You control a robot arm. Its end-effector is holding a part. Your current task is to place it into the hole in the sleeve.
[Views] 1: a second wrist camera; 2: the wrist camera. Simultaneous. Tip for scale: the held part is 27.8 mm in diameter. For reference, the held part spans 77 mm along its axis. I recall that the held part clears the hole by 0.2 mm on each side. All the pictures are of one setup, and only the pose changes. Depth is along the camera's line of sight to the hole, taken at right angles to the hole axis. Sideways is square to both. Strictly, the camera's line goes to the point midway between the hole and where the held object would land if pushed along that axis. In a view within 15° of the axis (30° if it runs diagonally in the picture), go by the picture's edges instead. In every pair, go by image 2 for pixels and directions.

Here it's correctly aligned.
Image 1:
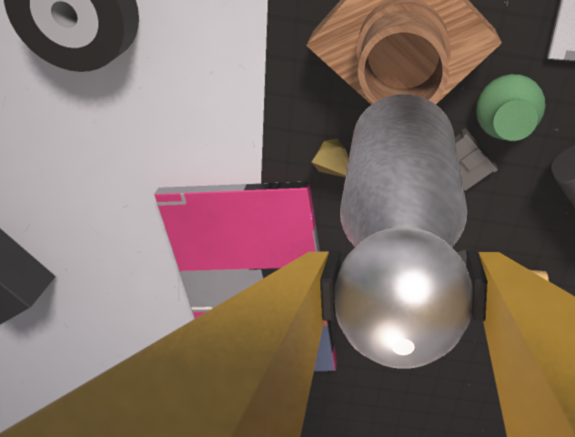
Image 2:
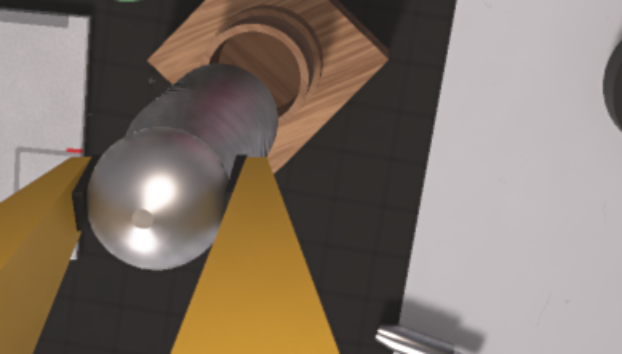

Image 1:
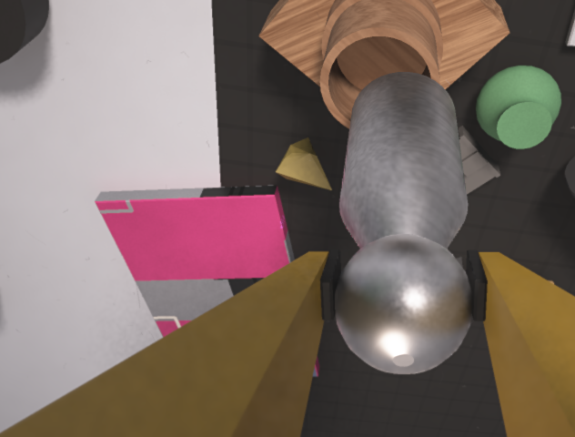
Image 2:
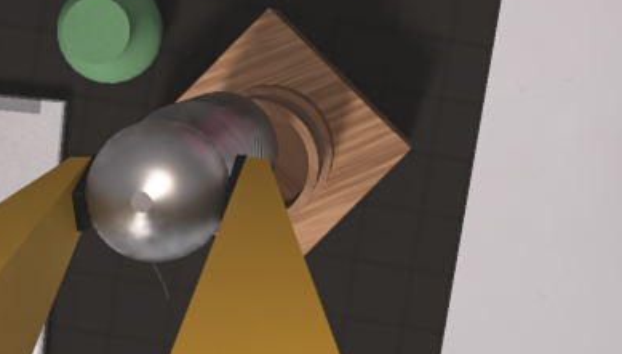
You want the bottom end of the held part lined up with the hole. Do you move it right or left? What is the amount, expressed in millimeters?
6 mm right

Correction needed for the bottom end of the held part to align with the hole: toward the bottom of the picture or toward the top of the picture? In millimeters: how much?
5 mm down

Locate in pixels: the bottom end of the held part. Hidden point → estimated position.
(221,148)

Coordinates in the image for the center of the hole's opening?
(252,164)

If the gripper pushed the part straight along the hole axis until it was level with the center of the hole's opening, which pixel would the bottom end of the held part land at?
(227,144)

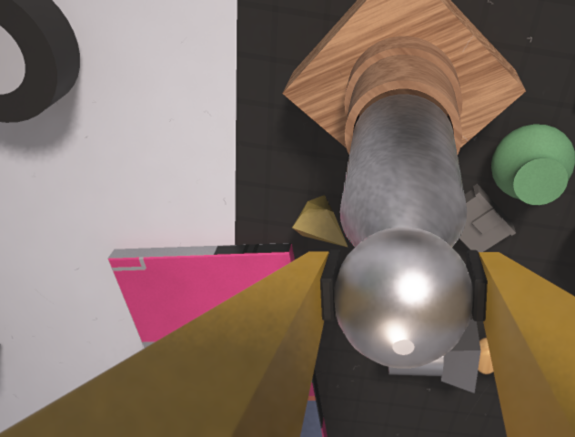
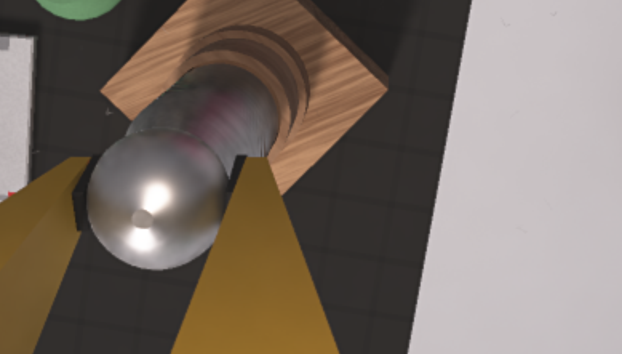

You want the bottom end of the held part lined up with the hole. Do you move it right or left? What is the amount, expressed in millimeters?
0 mm

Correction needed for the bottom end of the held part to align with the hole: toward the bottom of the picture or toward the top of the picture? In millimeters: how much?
0 mm

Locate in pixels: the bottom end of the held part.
(221,119)

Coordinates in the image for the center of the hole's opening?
(223,116)

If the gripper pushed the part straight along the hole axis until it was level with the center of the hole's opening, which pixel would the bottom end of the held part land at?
(223,117)

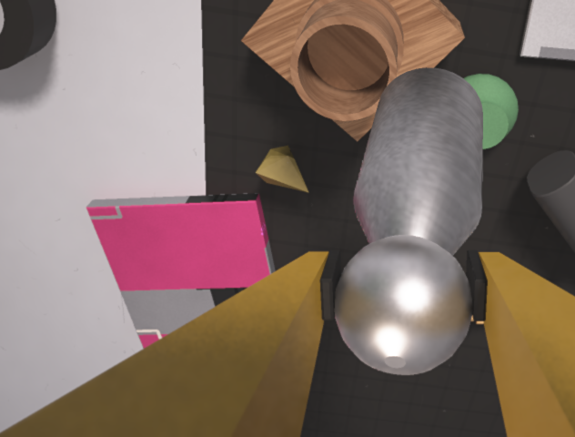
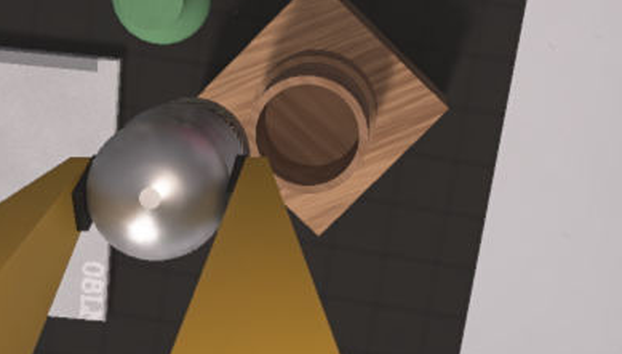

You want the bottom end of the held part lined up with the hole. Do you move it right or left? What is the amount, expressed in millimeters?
25 mm right

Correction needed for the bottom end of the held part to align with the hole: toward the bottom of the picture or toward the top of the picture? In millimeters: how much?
2 mm down

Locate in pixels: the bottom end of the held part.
(192,154)

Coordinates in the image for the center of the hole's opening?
(307,135)

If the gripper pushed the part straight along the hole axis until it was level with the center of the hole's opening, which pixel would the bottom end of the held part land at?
(213,127)

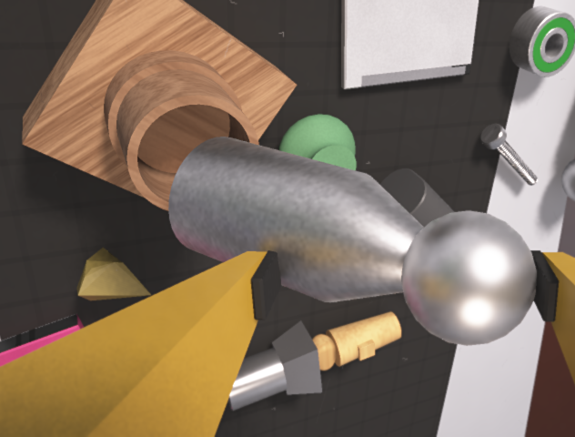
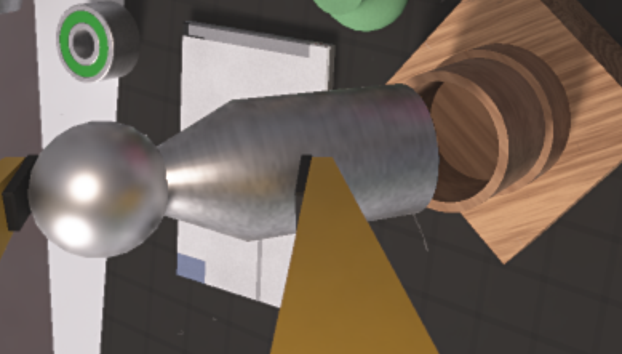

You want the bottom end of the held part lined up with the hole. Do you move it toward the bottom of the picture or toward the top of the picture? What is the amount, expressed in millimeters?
2 mm down

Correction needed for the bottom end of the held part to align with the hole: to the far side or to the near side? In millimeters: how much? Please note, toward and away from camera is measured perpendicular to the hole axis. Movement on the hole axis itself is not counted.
1 mm to the far side

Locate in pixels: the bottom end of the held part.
(406,148)

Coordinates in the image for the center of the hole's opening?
(442,142)

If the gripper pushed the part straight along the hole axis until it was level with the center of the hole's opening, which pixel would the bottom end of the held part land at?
(442,132)

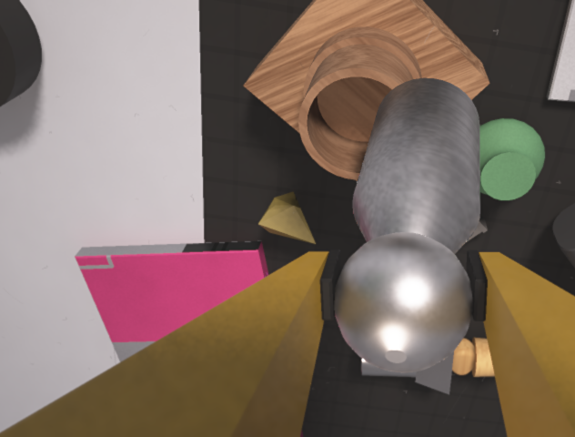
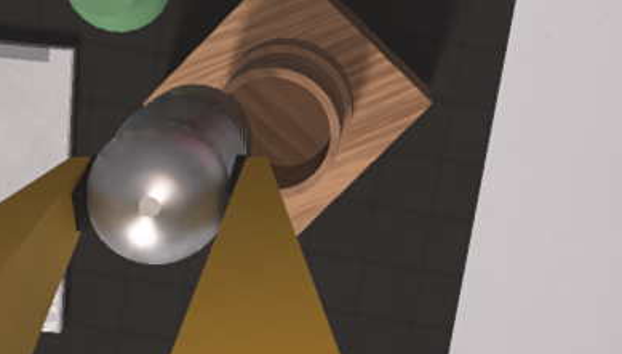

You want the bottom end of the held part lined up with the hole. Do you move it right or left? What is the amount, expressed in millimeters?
19 mm right

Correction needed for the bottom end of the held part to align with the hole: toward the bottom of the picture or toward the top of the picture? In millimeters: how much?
1 mm up

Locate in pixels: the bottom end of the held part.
(194,141)

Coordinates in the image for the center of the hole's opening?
(272,134)

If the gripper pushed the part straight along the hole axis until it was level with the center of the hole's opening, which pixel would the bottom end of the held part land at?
(196,139)
